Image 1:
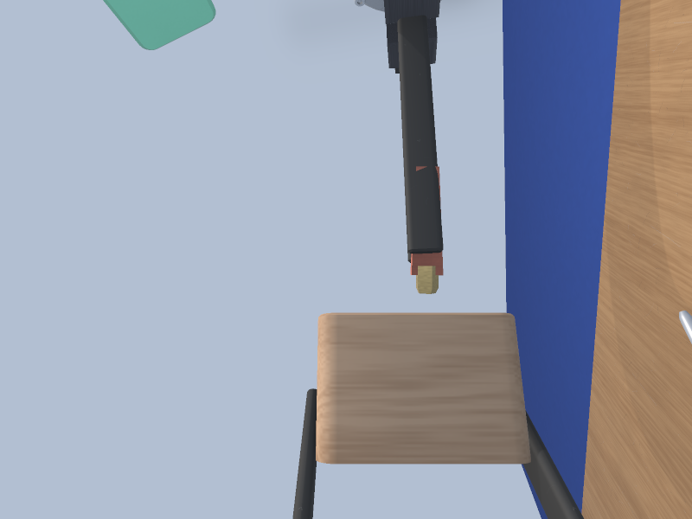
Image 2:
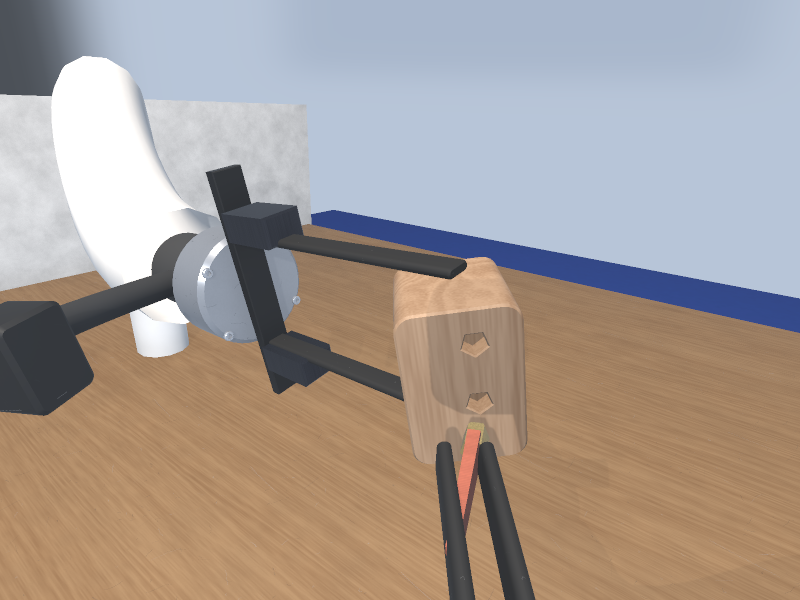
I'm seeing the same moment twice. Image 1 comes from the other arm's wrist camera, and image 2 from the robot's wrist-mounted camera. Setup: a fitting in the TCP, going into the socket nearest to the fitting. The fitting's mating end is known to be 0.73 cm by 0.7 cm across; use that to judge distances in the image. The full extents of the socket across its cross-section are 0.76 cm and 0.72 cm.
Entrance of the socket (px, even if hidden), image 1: (420, 322)
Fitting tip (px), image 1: (426, 293)
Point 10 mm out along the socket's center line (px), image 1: (419, 292)
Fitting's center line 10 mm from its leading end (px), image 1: (426, 262)
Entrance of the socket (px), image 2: (479, 402)
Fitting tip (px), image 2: (477, 429)
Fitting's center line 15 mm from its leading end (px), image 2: (469, 468)
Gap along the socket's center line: 9.2 mm
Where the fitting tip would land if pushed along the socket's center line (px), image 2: (472, 408)
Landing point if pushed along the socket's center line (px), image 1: (428, 321)

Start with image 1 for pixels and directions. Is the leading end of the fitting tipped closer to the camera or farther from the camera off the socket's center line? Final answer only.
Farther

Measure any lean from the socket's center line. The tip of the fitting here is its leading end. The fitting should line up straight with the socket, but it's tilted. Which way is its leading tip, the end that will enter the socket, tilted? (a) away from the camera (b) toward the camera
a

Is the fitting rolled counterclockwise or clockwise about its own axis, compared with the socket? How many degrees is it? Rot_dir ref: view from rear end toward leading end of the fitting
3 degrees clockwise

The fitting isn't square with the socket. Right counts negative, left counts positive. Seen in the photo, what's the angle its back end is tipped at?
-3°

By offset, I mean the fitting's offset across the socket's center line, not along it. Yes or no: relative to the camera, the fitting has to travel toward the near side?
No

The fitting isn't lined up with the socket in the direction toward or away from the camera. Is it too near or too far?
Too near

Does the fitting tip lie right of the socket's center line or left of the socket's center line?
Right

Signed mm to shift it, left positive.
2.3 mm
